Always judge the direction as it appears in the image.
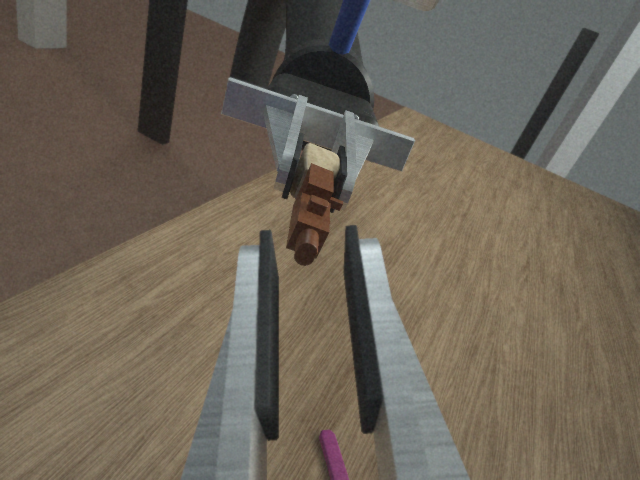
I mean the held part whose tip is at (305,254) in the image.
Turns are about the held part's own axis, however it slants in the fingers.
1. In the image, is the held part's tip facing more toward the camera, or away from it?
toward
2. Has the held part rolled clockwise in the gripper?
yes
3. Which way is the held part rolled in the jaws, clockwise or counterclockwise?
clockwise
